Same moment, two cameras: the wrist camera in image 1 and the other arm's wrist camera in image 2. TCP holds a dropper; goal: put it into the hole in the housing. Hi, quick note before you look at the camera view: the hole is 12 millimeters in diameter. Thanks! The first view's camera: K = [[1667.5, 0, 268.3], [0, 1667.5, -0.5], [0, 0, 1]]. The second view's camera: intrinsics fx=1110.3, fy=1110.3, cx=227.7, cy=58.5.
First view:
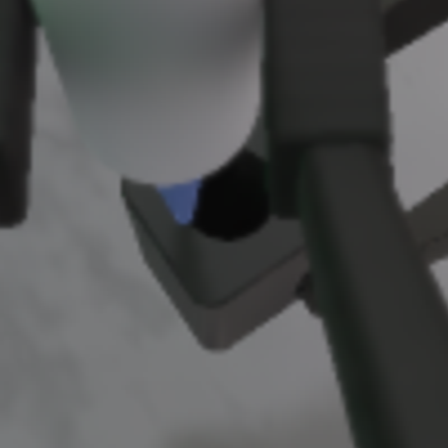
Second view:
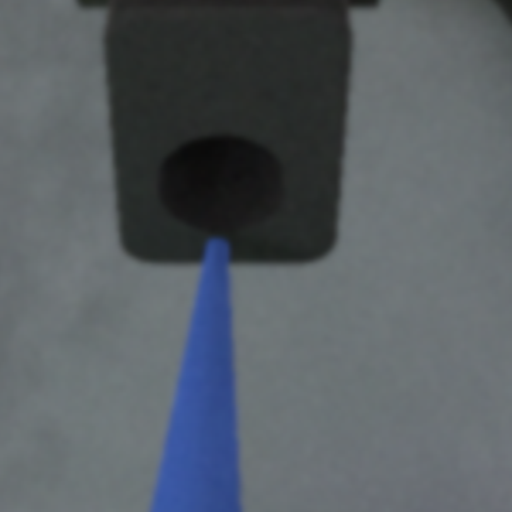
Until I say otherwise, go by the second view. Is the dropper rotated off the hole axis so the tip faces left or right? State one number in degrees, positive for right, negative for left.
3
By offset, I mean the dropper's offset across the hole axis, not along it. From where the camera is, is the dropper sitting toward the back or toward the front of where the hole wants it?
back
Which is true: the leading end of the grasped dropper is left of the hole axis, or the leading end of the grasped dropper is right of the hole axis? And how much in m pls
Left, 0.0003 m
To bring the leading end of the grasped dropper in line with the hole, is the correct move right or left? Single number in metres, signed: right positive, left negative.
0.0003
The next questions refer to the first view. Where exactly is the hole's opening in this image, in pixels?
[228, 192]
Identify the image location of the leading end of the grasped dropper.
[183, 216]
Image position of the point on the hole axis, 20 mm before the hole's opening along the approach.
[226, 157]
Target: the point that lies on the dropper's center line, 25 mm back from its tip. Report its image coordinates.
[175, 160]
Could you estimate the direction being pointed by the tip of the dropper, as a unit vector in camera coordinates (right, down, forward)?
[-0.01, 0.36, 0.93]
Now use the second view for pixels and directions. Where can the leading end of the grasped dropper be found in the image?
[217, 246]
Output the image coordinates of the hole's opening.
[221, 185]
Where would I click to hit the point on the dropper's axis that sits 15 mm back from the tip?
[207, 374]
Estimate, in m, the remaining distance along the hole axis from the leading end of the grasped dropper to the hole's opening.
0.0016 m
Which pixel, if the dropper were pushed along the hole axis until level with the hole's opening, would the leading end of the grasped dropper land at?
[217, 234]
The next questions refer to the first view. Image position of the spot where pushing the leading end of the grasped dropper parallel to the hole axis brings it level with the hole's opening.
[184, 218]
